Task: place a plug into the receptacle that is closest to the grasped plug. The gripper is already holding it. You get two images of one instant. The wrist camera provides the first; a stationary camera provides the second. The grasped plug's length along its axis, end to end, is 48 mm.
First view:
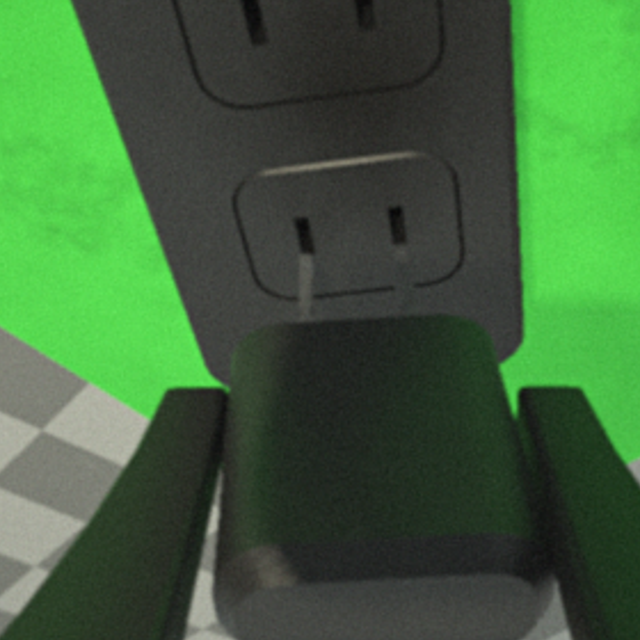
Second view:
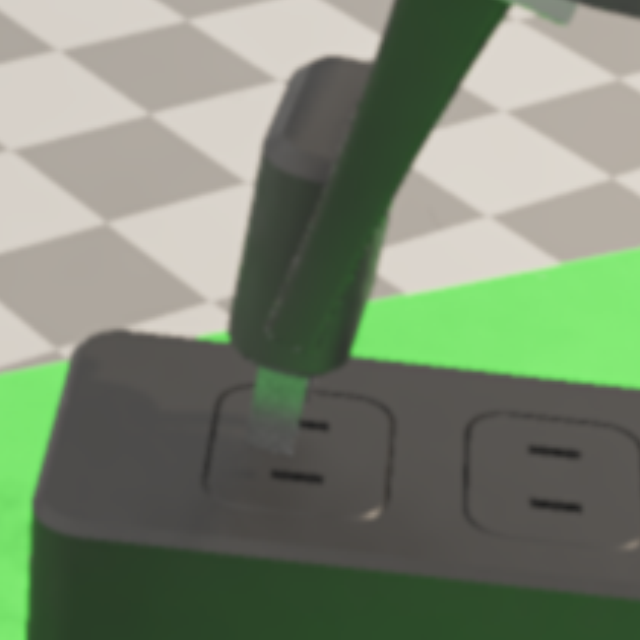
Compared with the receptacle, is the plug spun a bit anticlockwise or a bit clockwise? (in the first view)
clockwise
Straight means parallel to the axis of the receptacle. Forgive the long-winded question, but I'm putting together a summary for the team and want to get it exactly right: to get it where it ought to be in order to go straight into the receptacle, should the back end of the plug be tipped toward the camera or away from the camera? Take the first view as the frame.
Away
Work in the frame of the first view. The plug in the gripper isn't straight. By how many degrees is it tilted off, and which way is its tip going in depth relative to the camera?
5°, tip away from the camera
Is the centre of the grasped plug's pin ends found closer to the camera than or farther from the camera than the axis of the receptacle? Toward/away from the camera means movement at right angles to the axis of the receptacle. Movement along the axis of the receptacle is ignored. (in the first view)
farther
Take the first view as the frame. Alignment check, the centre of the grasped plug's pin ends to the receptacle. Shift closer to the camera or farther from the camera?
closer
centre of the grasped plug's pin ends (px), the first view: [353, 269]
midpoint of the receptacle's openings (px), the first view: [351, 231]
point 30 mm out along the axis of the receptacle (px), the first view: [357, 417]
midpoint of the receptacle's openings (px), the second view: [300, 450]
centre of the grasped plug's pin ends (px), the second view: [277, 421]
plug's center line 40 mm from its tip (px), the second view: [332, 161]
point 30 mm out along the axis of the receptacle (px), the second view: [321, 251]
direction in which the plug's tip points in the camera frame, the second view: [-0.18, 0.82, 0.55]
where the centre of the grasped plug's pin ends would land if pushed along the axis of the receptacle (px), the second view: [275, 446]
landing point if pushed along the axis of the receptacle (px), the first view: [352, 249]
